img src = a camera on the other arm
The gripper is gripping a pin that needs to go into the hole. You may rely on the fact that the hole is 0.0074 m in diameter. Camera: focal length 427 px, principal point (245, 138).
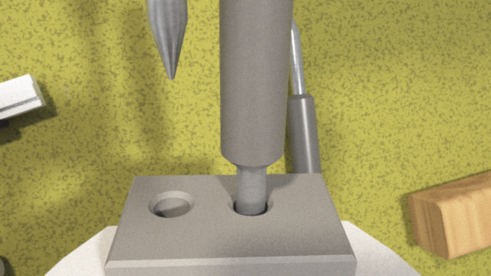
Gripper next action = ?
Tilt the pin's rear end 2 degrees toward the camera, pivoting on its tip. Shift the pin 1 mm left and 9 mm away from the camera. Then slide it straight in.
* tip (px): (171, 78)
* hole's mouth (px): (171, 203)
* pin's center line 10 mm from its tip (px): (167, 11)
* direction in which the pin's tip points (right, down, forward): [-0.01, 0.91, 0.41]
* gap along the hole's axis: 29 mm
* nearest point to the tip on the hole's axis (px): (161, 62)
